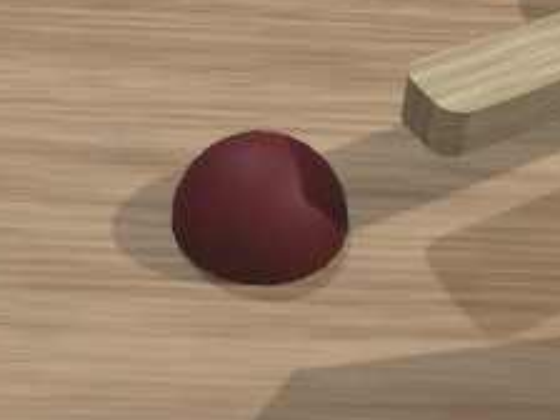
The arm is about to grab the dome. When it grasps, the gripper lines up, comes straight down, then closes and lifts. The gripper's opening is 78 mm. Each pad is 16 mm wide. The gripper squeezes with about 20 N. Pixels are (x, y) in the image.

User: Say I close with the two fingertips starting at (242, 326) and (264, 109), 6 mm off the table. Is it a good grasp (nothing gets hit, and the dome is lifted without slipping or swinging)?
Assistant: Yes.
